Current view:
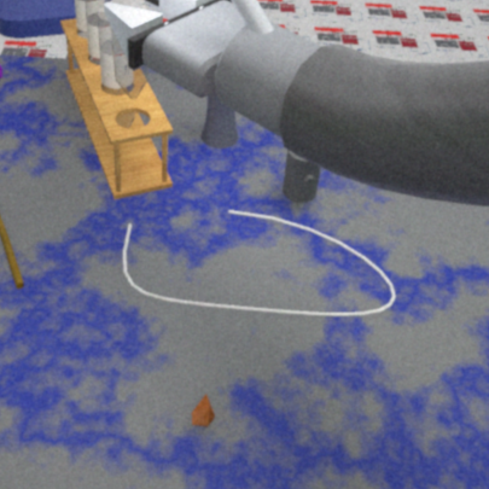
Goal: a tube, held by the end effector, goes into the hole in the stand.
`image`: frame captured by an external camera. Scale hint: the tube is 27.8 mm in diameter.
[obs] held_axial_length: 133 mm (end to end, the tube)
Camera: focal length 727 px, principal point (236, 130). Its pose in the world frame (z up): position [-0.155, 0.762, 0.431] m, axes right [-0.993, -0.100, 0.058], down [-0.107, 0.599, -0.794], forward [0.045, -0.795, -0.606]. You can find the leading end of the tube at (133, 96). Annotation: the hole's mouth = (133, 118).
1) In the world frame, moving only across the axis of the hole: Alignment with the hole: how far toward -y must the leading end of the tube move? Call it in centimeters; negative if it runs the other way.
-1.7
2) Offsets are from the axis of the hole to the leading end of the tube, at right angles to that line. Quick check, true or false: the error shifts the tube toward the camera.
False
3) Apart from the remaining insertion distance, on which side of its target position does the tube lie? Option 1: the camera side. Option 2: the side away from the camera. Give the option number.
2
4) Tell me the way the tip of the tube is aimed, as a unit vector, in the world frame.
[0.03, -0.22, -0.98]
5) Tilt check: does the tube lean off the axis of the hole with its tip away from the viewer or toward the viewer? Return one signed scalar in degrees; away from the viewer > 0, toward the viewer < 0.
13
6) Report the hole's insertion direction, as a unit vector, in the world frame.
[0.00, 0.00, -1.00]
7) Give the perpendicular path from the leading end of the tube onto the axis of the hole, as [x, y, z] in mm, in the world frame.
[-3.0, 17.3, 0.0]
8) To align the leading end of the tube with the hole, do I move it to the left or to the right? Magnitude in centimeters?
Left, 0.1 cm
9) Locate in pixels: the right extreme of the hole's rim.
(150, 117)
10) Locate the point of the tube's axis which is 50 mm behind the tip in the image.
(130, 54)
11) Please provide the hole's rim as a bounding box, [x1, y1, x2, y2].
[115, 108, 150, 128]
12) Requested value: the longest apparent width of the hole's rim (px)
35 px
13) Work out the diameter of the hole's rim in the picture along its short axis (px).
21 px
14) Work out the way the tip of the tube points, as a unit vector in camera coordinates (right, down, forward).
[-0.06, 0.64, 0.76]
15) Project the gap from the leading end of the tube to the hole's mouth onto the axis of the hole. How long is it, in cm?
1.0 cm
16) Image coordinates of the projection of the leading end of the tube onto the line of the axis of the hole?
(132, 108)
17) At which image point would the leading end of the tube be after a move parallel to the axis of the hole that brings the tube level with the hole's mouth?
(133, 106)
